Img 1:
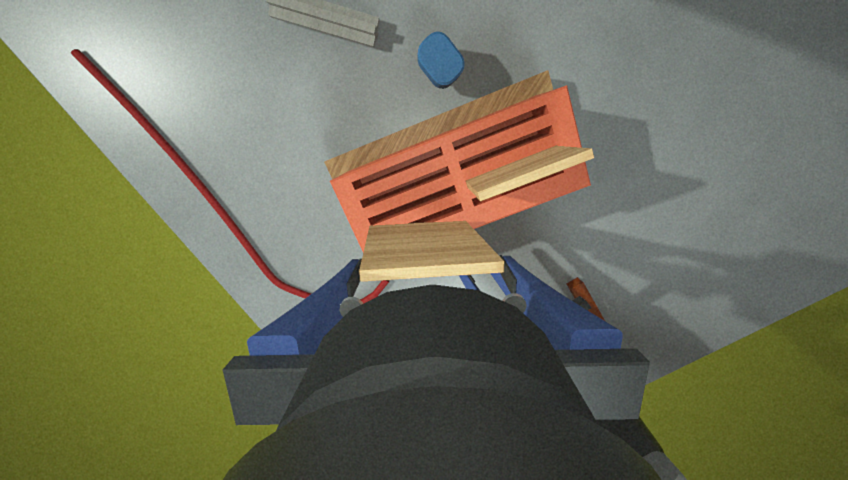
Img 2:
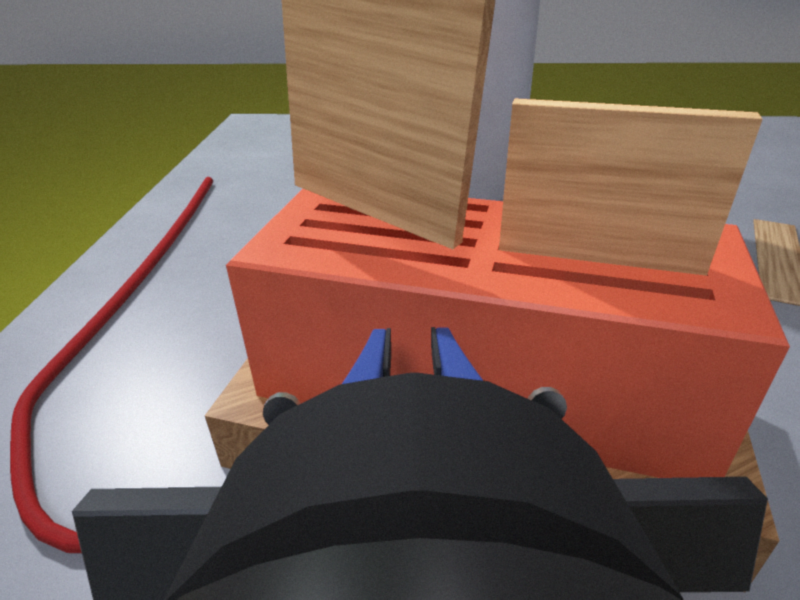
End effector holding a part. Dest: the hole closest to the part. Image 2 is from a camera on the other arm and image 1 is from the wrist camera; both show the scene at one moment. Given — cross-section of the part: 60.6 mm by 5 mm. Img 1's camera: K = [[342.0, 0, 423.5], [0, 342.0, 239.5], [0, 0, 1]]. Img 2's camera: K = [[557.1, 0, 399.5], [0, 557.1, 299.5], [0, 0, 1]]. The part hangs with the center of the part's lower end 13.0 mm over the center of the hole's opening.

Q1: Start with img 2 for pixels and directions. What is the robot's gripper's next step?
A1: Swing the part's tail end 4° left and 3° away from the camera, pivoting on its leading end. Turn it 20° counterclockwise, as seen from its tail end. Shift the part 1.2 mm towards the camera. Then push it straight in.
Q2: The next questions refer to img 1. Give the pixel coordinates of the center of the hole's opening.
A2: (419, 223)
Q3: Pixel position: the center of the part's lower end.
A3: (418, 226)
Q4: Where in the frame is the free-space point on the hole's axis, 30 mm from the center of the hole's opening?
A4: (419, 236)
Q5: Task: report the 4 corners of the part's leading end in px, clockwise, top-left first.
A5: (369, 225), (465, 220), (465, 228), (369, 233)
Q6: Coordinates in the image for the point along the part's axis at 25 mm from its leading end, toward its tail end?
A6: (421, 237)
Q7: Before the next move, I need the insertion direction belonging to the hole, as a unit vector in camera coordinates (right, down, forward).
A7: [-0.02, -0.29, 0.96]
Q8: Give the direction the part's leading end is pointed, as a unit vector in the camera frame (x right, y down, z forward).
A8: [-0.10, -0.28, 0.95]
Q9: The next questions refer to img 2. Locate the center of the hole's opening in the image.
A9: (374, 251)
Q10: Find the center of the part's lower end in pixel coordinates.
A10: (372, 212)
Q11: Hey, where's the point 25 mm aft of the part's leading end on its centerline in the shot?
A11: (374, 133)
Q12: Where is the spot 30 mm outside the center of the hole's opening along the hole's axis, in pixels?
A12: (369, 160)
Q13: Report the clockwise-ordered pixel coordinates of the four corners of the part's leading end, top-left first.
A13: (294, 185), (305, 180), (462, 243), (453, 250)
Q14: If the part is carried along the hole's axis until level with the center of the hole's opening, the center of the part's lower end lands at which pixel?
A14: (374, 249)
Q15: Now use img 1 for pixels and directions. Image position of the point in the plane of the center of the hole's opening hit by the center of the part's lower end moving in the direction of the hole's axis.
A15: (418, 221)
